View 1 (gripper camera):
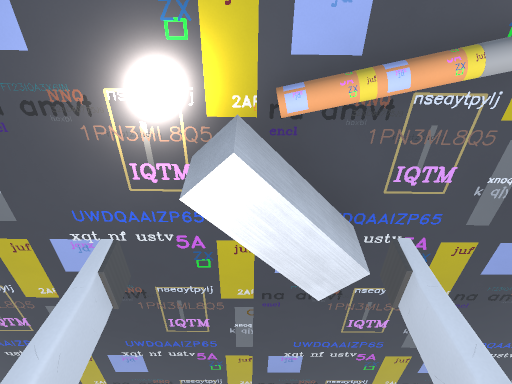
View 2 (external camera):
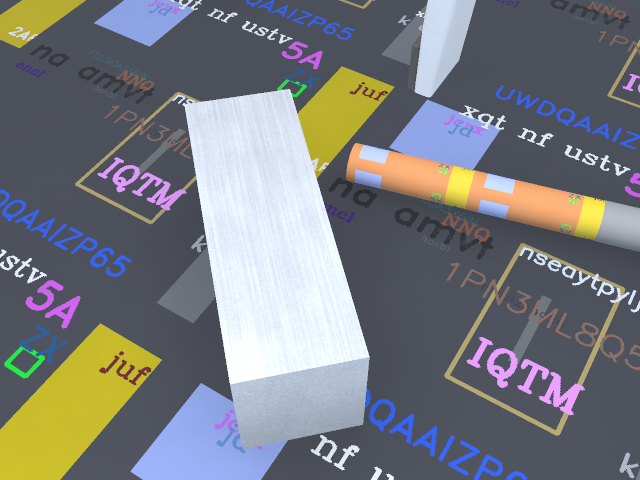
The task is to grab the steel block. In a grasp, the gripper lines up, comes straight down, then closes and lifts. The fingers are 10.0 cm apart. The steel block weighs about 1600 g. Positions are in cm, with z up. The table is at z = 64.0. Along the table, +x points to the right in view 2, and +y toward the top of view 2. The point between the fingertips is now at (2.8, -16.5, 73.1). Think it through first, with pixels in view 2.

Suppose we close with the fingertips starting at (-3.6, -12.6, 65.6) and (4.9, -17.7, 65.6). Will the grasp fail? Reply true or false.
Open fingertips: (137, 115) and (343, 206)
Their height above the table: 1.6 cm
Way in: clear.
The fingers overlap it by 2.8 cm from their tips.
They meet a corner or a slope.
That's too steep for friction to hold.
Answer: true
